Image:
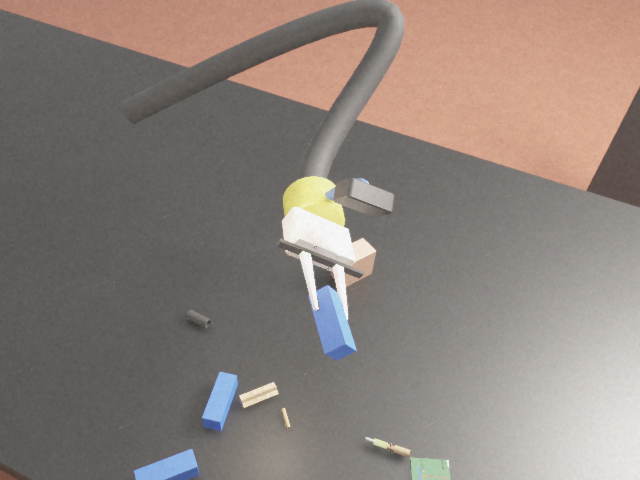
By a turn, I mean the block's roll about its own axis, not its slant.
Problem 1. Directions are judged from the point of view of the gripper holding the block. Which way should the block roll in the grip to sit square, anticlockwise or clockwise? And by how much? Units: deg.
24° clockwise
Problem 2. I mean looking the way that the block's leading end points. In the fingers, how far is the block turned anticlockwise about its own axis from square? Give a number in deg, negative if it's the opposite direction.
24
